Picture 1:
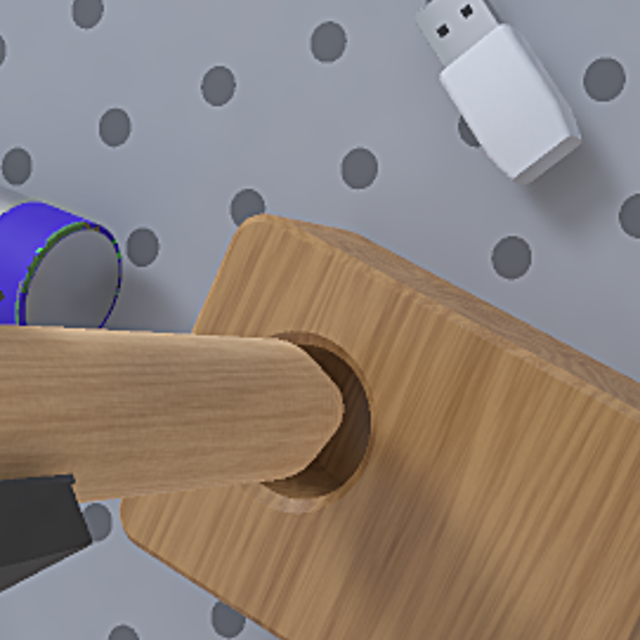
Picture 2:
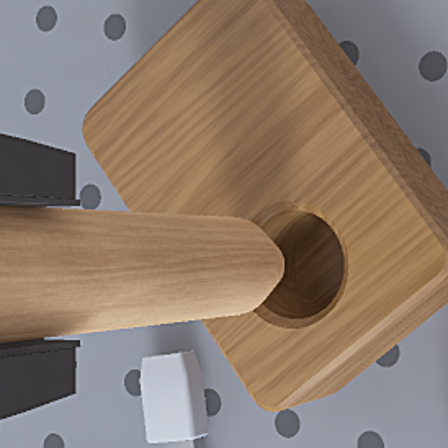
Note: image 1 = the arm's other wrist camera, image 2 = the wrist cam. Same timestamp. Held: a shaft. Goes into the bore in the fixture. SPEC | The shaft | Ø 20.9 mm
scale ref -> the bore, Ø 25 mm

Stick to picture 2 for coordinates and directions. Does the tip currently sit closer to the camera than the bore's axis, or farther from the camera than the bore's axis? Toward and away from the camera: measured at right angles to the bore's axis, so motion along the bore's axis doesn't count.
Farther
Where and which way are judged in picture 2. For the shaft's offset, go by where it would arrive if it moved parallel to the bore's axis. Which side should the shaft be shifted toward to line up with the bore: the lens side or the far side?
the lens side
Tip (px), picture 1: x=312, y=408
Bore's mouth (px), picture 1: x=295, y=422
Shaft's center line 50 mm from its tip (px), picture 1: x=105, y=414
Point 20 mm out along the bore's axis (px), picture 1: x=223, y=425
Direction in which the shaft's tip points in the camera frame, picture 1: [0.34, 0.00, 0.94]
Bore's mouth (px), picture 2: x=290, y=264
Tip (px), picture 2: x=263, y=265
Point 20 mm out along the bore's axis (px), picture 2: x=243, y=266
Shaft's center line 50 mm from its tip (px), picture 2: x=119, y=269
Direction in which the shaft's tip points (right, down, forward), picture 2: [0.34, 0.00, 0.94]
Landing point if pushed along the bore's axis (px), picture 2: x=269, y=264
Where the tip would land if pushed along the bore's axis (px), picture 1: x=321, y=407
